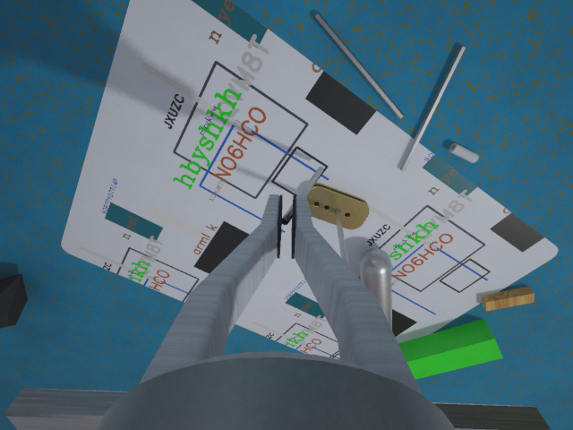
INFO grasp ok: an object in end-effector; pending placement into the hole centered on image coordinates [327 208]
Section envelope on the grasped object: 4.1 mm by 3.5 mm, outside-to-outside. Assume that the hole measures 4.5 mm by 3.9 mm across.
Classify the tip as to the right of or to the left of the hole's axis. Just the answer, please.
Left
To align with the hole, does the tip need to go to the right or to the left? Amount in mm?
Right, 1 mm
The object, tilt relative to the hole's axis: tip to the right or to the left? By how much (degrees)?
Right, 14.3°
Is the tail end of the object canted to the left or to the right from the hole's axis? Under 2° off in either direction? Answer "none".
Left
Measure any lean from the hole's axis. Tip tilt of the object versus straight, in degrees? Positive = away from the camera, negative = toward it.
+8.8°
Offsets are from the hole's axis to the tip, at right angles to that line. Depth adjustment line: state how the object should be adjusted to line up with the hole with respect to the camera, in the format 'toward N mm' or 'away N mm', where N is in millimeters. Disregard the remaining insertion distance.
away 36 mm
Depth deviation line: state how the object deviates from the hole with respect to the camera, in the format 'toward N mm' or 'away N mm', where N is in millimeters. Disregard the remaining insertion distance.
toward 36 mm
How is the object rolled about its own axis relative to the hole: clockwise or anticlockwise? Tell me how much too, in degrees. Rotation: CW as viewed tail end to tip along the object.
Can't tell exactly from this view: probably between 2.0° anticlockwise and 56.0° anticlockwise. A closer look or another angle would help.
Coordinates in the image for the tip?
x=321, y=168
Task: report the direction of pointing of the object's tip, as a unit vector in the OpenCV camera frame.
[0.31, -0.45, 0.84]
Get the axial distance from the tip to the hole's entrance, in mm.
2 mm
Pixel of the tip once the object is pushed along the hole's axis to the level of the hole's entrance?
x=320, y=167
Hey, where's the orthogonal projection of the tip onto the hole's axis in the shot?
x=327, y=209
